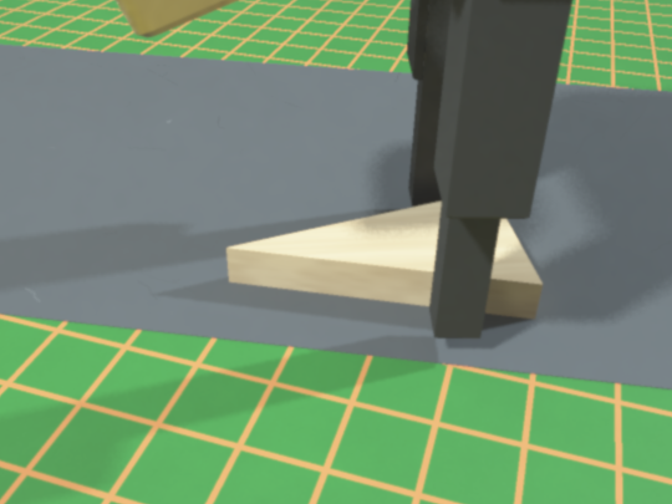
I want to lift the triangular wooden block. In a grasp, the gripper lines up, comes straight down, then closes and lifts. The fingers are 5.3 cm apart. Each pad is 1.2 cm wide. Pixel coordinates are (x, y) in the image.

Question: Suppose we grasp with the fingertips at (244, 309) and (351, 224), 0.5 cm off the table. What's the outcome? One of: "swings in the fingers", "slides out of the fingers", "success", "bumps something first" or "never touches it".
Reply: success
